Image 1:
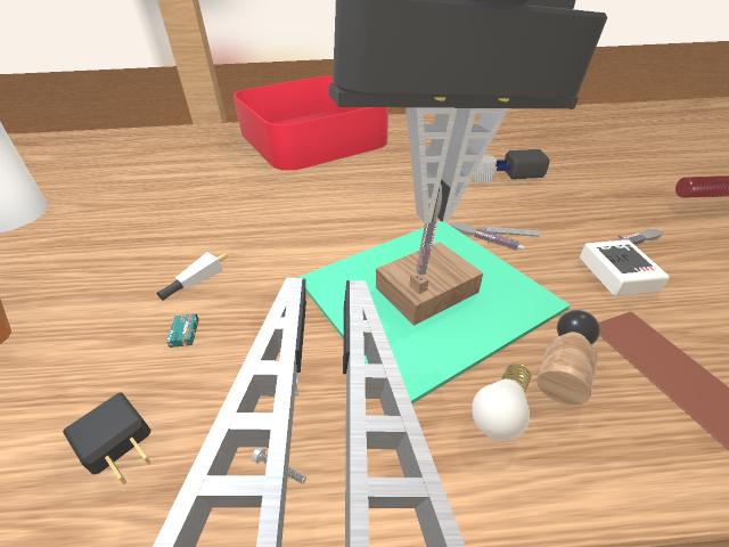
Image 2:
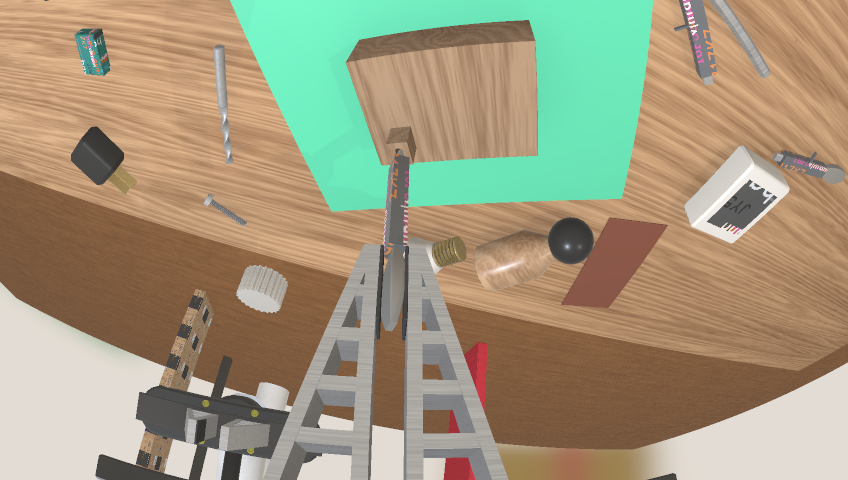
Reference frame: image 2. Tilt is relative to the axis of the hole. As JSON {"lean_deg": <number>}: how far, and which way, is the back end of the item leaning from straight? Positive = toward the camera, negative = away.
{"lean_deg": 3}
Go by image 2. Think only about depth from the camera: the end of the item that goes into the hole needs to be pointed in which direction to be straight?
Toward the camera
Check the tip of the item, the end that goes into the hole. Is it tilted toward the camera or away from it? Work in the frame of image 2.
Away from it
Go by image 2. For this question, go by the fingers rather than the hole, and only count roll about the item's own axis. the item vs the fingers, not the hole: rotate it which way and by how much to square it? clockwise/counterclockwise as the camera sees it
counterclockwise, 14°
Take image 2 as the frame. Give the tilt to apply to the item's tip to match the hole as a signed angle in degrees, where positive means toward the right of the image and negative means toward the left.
+6°
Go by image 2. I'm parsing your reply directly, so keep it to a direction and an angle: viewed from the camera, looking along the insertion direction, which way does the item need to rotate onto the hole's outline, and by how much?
counterclockwise 30°
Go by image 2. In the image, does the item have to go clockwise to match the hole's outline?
No.
